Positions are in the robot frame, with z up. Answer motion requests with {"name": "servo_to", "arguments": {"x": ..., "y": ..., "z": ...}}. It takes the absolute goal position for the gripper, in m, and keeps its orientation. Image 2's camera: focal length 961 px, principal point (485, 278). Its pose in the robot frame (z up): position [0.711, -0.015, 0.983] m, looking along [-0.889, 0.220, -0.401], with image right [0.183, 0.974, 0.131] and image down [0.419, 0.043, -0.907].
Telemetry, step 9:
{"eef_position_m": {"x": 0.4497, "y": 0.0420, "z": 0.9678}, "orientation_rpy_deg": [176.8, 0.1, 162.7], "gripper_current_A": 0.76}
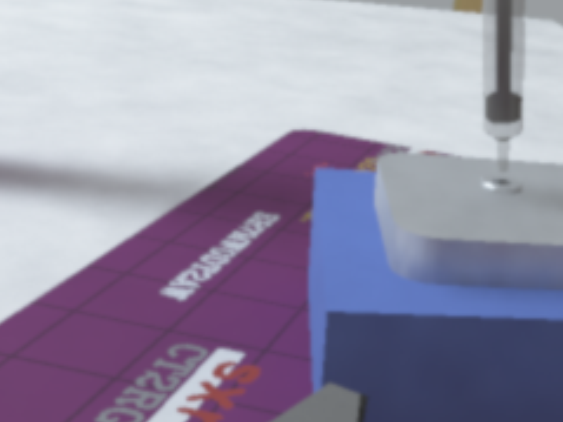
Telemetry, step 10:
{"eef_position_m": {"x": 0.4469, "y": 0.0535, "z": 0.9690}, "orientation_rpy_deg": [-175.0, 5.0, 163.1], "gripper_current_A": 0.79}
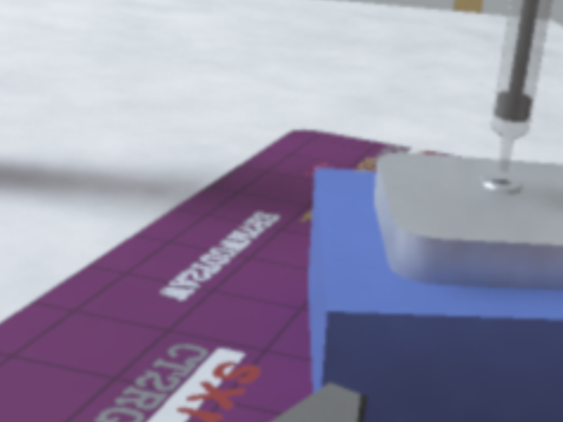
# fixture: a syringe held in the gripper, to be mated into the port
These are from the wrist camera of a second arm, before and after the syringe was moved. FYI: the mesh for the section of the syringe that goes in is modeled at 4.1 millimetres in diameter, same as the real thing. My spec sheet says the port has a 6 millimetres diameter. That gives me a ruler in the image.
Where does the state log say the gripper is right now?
{"x": 0.4469, "y": 0.0535, "z": 0.9690}
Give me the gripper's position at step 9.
{"x": 0.4497, "y": 0.0420, "z": 0.9678}
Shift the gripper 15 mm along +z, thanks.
{"name": "servo_to", "arguments": {"x": 0.4469, "y": 0.0535, "z": 0.9840}}
